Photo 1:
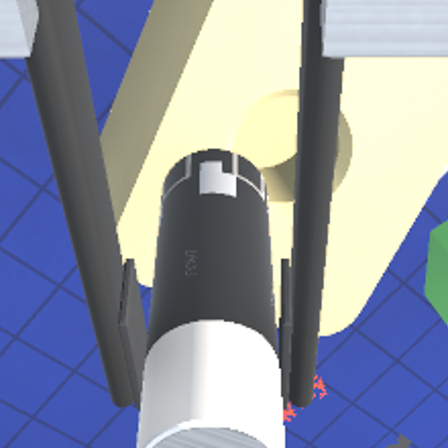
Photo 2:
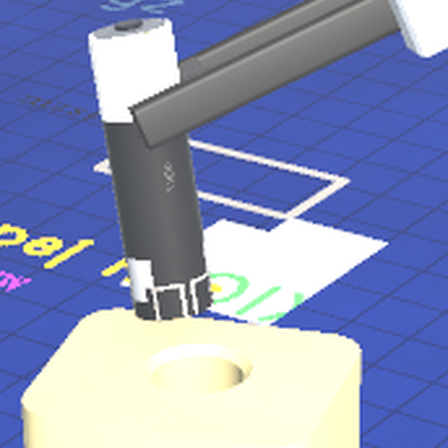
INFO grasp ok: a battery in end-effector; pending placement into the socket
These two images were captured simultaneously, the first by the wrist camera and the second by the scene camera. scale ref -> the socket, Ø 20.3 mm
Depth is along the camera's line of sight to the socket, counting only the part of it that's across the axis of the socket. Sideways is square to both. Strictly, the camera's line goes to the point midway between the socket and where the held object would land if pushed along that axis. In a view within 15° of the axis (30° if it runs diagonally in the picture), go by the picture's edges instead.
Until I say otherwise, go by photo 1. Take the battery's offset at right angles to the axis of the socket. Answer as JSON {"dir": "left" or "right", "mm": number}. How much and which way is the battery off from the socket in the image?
{"dir": "left", "mm": 14.9}
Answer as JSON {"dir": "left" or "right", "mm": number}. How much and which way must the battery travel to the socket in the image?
{"dir": "right", "mm": 14.9}
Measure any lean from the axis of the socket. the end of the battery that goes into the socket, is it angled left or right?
right
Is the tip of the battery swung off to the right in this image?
Yes.
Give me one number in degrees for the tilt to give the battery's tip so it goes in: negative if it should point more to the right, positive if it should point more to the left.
+13.0°
